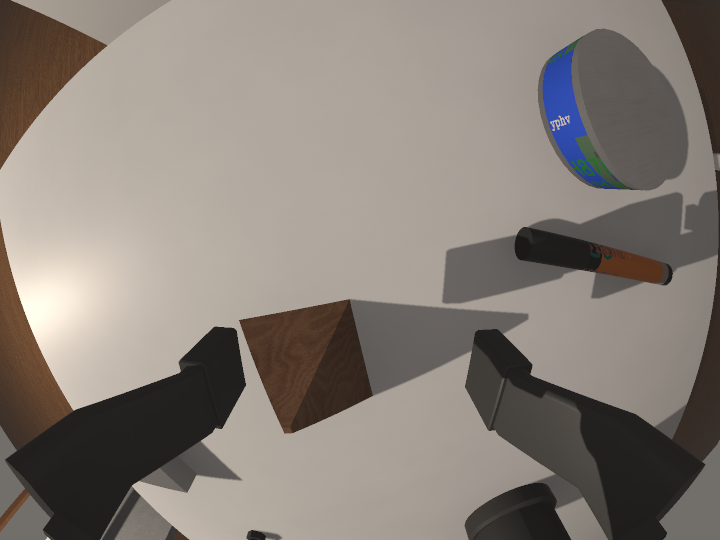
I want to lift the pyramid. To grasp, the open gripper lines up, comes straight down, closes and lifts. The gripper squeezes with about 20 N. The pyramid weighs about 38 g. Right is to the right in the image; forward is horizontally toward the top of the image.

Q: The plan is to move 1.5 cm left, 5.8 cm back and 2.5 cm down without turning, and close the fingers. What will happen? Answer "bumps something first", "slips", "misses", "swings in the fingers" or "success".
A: slips

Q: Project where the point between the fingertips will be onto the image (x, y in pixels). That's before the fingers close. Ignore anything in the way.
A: [327, 430]

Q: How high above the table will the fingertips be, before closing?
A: 1.8 cm
